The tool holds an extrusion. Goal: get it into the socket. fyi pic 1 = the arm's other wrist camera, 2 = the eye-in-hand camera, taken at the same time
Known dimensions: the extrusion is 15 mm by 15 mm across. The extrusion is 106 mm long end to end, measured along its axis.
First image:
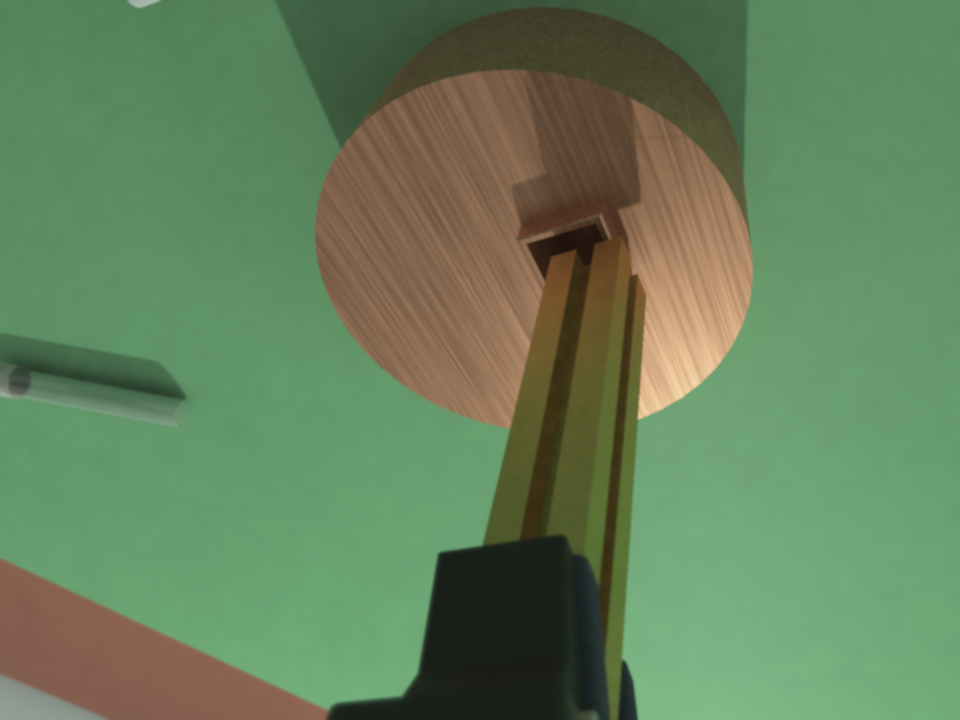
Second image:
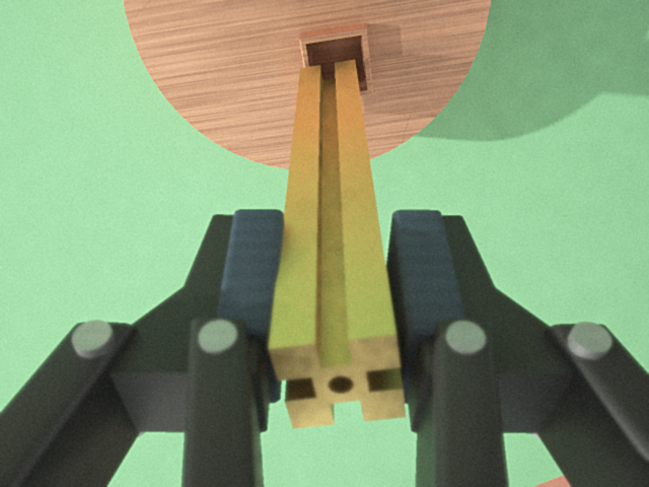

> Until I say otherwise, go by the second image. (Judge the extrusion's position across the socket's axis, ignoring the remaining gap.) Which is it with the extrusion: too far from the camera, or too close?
Too far from the camera, 5.2 mm.
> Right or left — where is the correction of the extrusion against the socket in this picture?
Right
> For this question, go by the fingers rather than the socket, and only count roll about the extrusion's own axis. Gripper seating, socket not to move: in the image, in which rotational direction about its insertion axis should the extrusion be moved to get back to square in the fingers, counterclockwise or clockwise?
Clockwise
